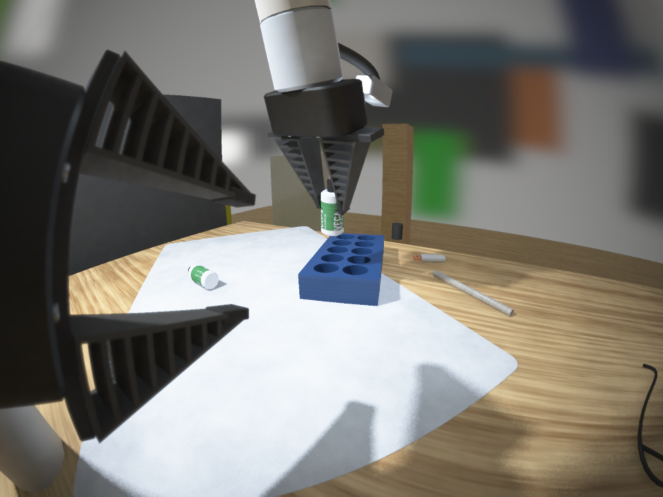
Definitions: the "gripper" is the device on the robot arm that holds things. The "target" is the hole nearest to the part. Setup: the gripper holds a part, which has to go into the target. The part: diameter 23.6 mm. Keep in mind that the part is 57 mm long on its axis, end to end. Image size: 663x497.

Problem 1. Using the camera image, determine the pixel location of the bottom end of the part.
(332, 232)
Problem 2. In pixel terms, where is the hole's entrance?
(326, 267)
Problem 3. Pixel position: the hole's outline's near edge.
(326, 272)
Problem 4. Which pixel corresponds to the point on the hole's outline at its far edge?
(326, 263)
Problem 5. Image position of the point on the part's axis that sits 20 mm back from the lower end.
(332, 214)
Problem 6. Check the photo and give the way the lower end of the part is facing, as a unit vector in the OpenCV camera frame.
[-0.01, 0.88, 0.47]
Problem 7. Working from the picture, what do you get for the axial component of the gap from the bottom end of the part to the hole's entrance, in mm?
41 mm
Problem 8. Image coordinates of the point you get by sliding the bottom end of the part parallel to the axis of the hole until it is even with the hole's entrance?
(332, 267)
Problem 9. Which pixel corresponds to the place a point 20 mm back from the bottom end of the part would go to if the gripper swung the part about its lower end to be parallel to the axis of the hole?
(332, 213)
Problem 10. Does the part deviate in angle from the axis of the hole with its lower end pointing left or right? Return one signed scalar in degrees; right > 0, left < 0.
-1
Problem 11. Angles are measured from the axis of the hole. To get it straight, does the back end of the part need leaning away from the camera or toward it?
Away from the camera
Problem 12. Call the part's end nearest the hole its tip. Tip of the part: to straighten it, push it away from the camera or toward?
Toward
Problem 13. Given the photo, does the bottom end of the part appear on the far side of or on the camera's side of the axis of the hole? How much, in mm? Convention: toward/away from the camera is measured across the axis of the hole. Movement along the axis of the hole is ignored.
Can't tell exactly from this view: somewhere between 2 mm to the camera's side and 10 mm to the far side. I'd look again from closer, or from another side.
